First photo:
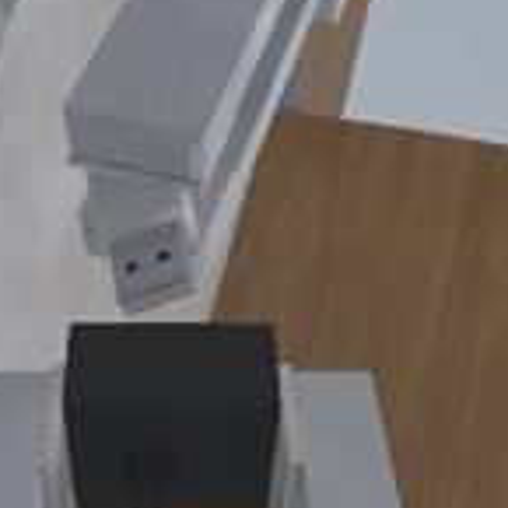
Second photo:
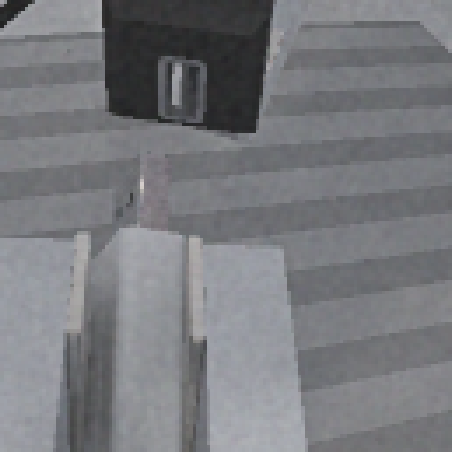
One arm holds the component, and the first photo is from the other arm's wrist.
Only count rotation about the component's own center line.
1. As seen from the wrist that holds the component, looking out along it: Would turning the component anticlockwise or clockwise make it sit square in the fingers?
Anticlockwise
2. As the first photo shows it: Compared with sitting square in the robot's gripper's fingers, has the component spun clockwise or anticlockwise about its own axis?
Anticlockwise
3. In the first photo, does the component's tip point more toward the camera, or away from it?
Toward
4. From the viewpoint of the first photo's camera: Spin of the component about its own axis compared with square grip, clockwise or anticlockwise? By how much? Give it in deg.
Anticlockwise, 19°
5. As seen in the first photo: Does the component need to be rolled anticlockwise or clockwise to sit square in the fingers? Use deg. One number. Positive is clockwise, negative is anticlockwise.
19
